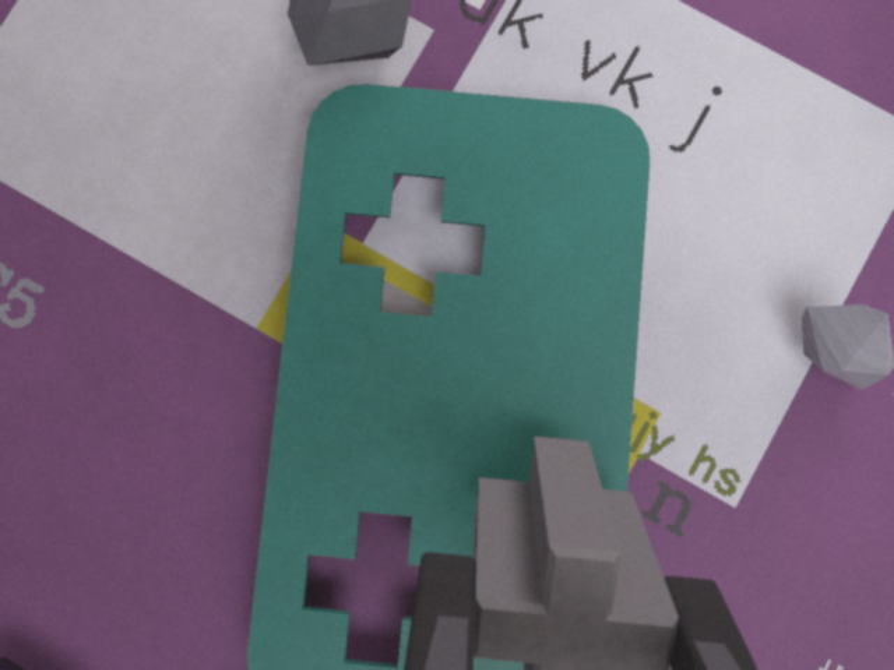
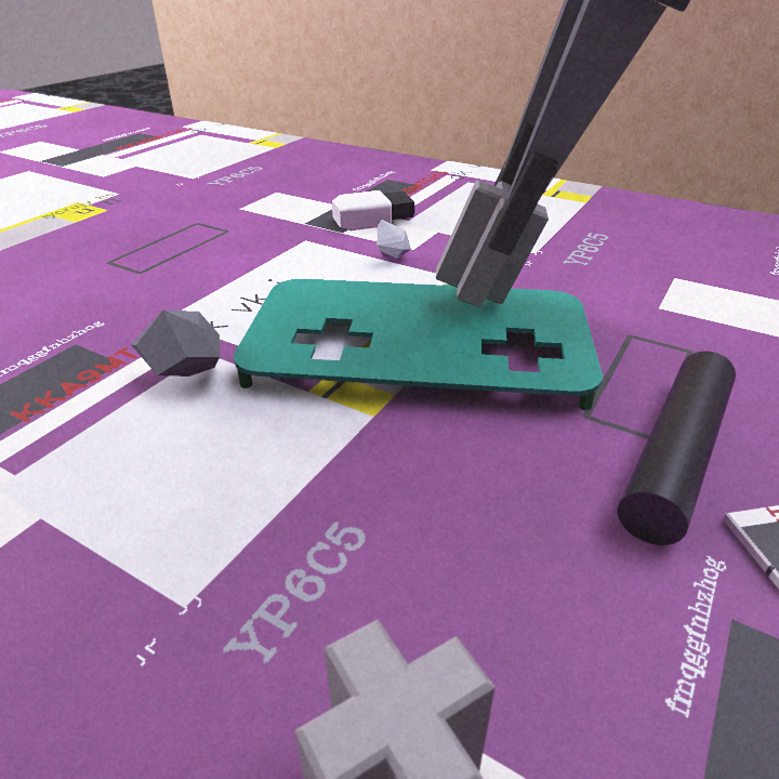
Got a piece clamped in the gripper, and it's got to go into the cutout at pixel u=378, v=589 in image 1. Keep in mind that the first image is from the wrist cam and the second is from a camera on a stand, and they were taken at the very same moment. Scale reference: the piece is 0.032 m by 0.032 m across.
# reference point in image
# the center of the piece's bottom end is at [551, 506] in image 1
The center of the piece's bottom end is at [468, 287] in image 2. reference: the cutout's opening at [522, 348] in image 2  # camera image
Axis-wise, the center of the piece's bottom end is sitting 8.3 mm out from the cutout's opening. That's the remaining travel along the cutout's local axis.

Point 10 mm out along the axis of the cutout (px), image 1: [373, 601]
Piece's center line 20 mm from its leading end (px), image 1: [560, 558]
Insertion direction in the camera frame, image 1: [0.01, 0.10, 1.00]
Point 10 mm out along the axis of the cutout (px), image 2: [525, 327]
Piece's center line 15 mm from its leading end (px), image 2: [482, 258]
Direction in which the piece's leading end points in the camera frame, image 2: [-0.34, 0.73, 0.59]
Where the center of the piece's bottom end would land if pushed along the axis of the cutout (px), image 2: [467, 303]
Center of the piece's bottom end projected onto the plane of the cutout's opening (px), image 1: [547, 500]

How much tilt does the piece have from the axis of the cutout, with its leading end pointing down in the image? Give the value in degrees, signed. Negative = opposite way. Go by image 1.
-20

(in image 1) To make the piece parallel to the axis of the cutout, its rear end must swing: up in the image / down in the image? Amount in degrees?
20° up

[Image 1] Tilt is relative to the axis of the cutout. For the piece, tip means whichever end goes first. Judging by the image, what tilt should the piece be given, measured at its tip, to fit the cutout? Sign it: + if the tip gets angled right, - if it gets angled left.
-2°

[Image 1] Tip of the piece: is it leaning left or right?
Right.

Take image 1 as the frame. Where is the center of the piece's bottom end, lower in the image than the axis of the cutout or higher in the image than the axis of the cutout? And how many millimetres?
19 mm higher

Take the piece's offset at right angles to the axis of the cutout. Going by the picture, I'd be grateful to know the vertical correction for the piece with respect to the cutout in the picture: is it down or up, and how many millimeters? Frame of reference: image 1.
Down, 19 mm

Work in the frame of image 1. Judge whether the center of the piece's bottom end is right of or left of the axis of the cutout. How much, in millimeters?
38 mm right

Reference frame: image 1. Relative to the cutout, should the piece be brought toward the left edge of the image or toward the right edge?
It should be brought toward the left edge.
